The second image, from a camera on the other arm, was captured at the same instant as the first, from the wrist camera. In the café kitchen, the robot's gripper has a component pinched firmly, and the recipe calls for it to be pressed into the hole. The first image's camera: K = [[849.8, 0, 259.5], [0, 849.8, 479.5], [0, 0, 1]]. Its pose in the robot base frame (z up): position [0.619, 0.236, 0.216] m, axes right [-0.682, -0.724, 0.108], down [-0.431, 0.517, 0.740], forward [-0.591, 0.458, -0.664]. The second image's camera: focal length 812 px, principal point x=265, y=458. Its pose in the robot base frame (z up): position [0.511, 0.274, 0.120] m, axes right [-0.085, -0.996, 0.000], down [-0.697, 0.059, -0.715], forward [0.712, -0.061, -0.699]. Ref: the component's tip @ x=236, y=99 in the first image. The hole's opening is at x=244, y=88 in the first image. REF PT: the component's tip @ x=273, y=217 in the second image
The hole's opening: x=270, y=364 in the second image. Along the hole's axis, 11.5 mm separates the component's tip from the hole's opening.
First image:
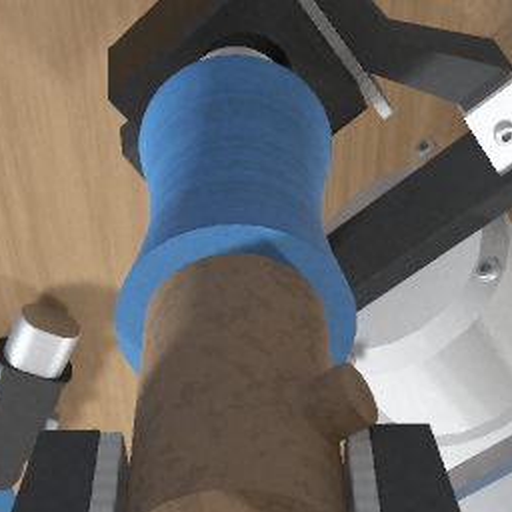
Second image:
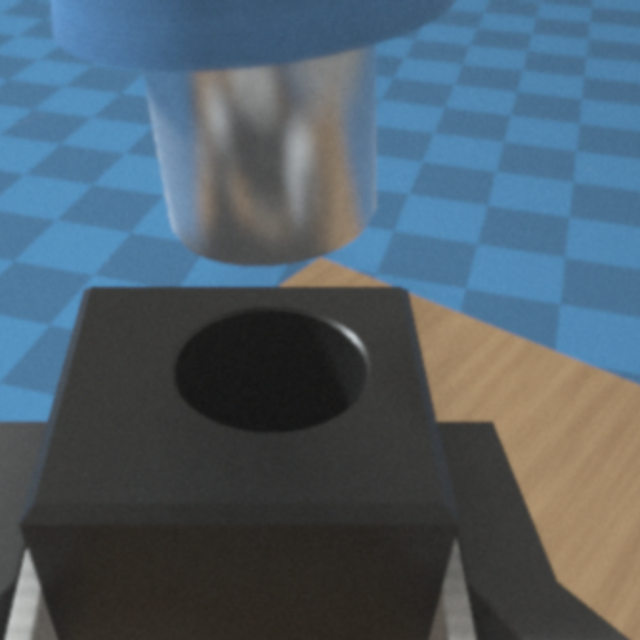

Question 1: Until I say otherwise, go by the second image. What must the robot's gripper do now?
Tilt the component's back end 5° to the right and 2° nearer to the camera, pivoting on its leading end. Move the component 4 mm nearer to the camera. Then slide it straight in.
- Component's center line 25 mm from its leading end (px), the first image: x=236, y=191
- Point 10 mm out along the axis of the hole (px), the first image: x=251, y=116
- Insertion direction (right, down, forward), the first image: [-0.12, -0.75, 0.65]
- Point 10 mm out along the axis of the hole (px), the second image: x=271, y=262
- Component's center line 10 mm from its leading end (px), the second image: x=261, y=86
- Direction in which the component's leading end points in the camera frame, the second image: [0.09, 0.73, 0.68]
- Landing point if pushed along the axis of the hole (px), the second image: x=272, y=333
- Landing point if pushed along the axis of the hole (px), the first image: x=228, y=66

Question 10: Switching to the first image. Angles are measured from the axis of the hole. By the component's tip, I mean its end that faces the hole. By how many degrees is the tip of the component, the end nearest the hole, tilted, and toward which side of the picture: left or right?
6° to the right

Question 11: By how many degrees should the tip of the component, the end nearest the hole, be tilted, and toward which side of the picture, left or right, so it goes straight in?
6° to the left
